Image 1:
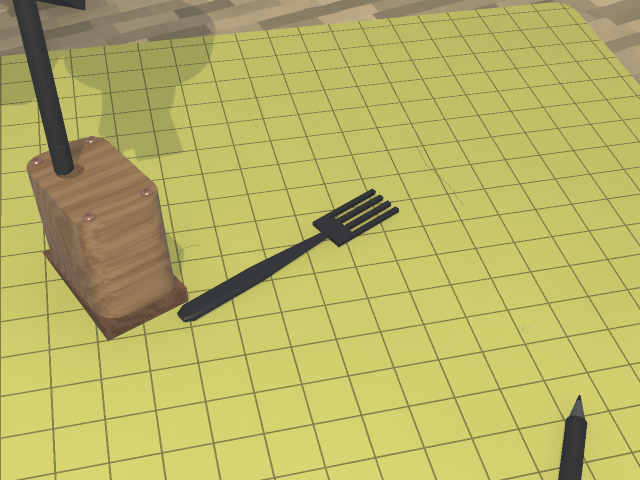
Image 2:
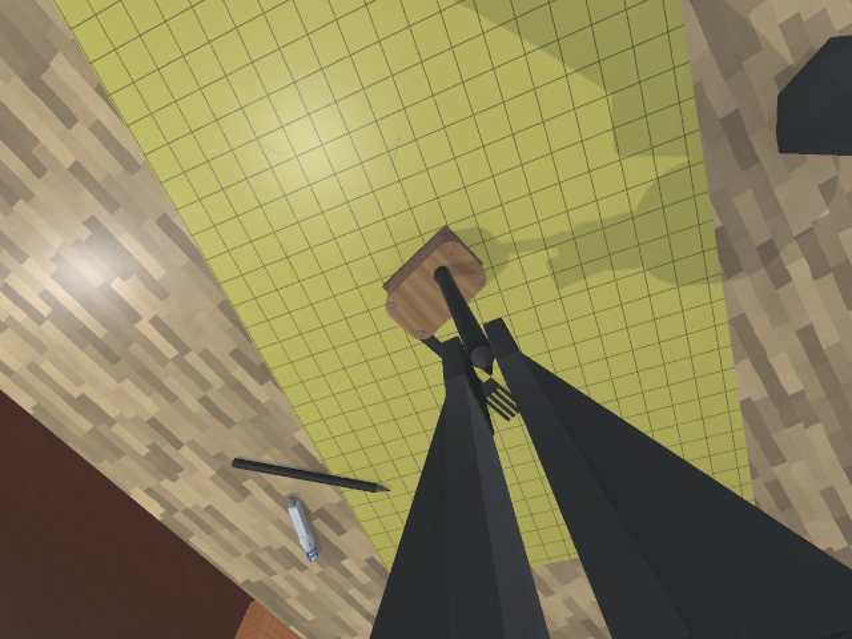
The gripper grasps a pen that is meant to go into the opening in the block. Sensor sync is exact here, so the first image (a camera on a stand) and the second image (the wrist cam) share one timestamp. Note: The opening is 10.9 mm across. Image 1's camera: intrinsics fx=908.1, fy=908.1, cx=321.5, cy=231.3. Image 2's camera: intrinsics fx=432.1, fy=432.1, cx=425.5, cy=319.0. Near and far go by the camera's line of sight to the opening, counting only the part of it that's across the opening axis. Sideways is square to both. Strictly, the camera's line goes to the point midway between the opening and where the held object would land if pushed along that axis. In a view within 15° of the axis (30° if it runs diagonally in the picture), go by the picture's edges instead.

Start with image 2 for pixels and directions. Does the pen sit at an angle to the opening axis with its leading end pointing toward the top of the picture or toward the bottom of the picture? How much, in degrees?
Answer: 0°

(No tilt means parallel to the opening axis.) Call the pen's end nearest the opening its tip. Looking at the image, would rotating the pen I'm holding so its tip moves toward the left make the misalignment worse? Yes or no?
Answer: Yes

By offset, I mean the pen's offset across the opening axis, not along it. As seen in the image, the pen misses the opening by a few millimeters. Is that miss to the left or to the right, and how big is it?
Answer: To the left, 1 mm

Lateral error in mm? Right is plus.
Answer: -1 mm

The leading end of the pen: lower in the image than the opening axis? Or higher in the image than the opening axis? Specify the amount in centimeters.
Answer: higher, 0.2 cm

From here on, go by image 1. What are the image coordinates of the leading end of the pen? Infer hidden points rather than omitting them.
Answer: x=64, y=171

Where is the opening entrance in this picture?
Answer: x=70, y=170

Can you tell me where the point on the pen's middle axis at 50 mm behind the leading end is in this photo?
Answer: x=37, y=56

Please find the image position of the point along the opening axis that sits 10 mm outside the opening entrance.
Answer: x=64, y=149

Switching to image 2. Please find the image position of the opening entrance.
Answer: x=443, y=275

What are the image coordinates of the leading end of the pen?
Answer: x=441, y=272

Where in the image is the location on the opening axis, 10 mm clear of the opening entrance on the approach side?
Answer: x=444, y=279

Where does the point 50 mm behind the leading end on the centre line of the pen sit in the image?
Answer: x=451, y=293

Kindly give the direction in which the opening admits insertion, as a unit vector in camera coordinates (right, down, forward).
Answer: [-0.02, -0.30, 0.95]

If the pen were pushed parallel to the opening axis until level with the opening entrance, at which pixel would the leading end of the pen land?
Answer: x=441, y=272

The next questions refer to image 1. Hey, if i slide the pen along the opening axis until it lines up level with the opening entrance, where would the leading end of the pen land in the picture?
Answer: x=64, y=171

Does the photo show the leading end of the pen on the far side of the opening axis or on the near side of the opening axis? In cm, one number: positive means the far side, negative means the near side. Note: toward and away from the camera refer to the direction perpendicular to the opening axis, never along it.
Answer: 0.0

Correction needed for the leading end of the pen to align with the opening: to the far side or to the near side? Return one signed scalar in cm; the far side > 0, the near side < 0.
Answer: 0.0
